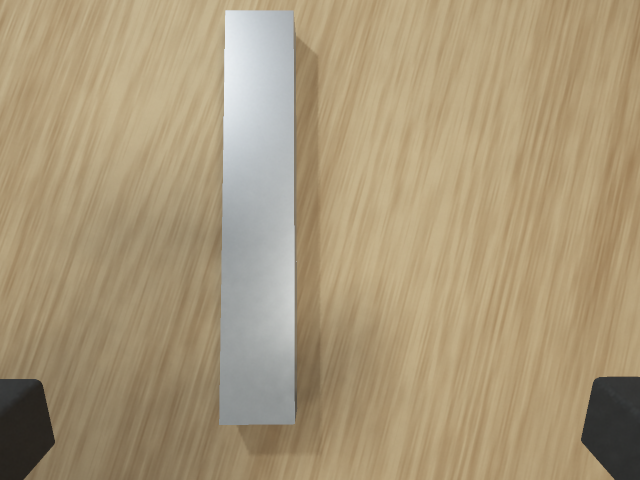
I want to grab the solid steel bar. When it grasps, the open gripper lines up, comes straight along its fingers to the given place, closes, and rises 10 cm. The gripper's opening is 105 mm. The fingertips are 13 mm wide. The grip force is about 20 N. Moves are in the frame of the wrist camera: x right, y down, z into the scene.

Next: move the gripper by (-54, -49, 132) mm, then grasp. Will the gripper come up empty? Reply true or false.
false

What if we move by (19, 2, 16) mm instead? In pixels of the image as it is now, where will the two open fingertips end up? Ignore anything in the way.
(177, 391) and (616, 389)

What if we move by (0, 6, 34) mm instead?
(134, 380) and (500, 378)

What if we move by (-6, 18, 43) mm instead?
(129, 405) and (466, 404)

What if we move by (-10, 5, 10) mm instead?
(37, 413) and (509, 411)

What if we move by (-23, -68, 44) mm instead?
(79, 130) and (414, 130)

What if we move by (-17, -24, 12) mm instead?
(16, 282) and (474, 281)
